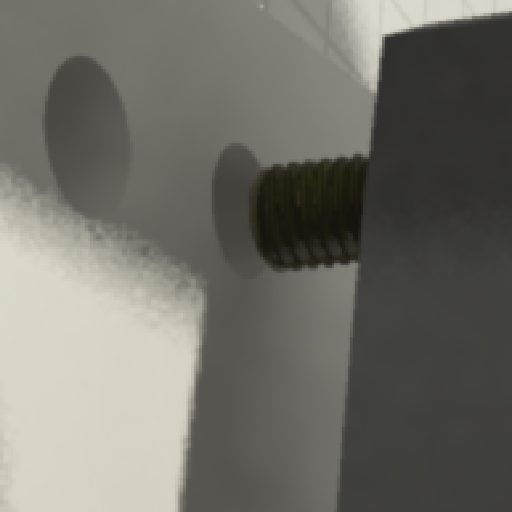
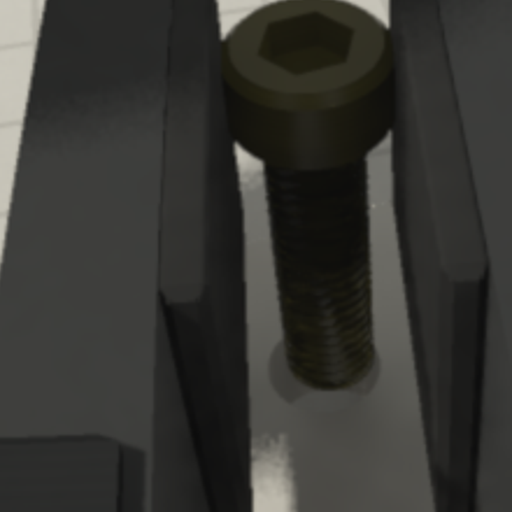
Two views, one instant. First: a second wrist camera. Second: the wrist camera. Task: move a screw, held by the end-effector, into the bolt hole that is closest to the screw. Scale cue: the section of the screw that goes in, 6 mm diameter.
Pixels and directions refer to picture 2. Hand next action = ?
It's lined up and straight, so guide it straight in.
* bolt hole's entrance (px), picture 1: (243, 210)
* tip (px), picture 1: (270, 219)
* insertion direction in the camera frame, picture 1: [-0.98, 0.09, 0.19]
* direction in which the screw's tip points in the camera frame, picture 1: [-0.98, 0.09, 0.19]
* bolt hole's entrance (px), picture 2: (324, 366)
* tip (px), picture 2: (330, 357)
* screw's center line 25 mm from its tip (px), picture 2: (307, 65)
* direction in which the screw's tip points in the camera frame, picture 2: [-0.01, 0.77, 0.64]
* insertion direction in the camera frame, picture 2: [-0.01, 0.77, 0.64]
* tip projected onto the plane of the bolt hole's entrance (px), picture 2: (331, 371)
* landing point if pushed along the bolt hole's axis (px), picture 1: (246, 222)

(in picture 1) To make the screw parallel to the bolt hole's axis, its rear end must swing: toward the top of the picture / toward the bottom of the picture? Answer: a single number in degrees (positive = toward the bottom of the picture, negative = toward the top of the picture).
0.0
